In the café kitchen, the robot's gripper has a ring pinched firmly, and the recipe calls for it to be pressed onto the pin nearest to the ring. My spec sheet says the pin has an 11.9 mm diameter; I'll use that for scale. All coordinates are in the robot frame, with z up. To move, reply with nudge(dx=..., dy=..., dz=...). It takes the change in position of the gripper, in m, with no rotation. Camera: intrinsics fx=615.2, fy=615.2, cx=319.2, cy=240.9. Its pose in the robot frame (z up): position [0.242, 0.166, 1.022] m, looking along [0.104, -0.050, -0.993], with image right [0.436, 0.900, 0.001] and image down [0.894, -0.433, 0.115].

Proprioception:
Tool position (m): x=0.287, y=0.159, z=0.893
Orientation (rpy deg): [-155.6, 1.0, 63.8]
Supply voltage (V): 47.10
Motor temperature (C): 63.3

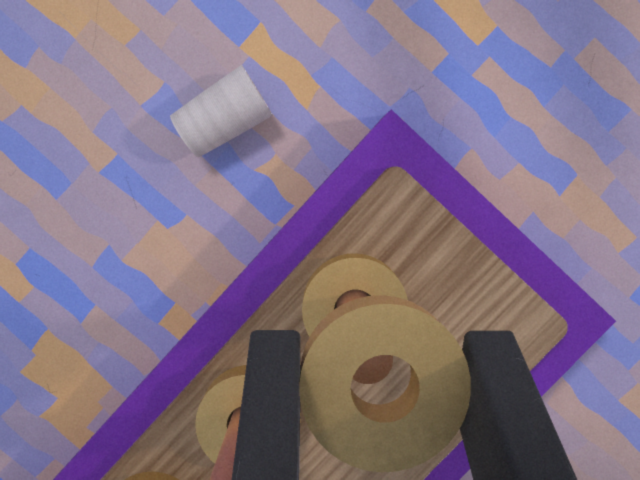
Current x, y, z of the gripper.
x=0.287, y=0.159, z=0.893
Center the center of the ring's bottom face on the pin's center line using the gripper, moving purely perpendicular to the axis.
nudge(dx=0.000, dy=-0.002, dz=0.000)
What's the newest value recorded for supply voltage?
47.10 V
